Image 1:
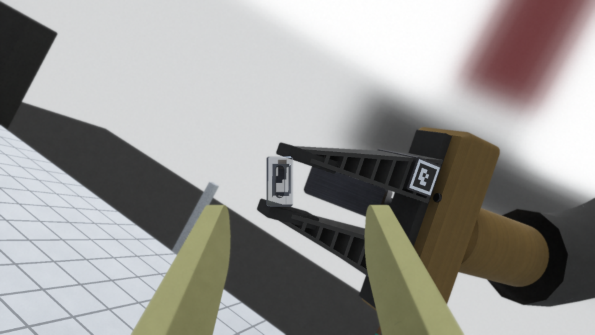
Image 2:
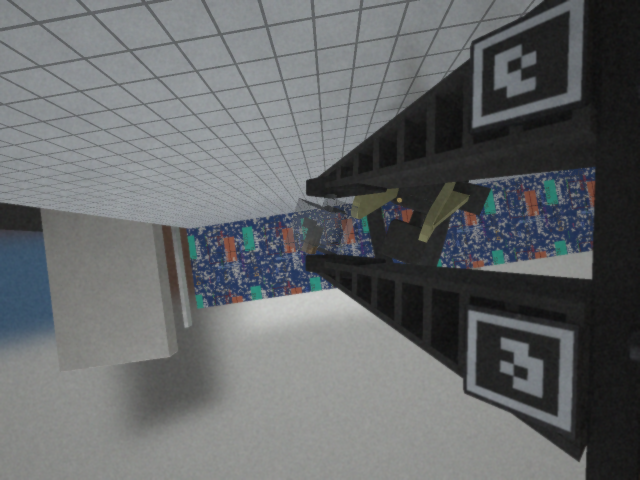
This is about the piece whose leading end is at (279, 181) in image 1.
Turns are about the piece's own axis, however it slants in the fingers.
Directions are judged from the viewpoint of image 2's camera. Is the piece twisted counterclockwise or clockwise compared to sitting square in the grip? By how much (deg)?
clockwise, 18.8°

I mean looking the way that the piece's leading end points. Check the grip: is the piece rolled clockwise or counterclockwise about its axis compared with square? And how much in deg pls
clockwise, 18.8°

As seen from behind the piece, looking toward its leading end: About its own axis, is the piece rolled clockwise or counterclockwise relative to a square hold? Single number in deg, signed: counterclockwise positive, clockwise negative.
-18.8
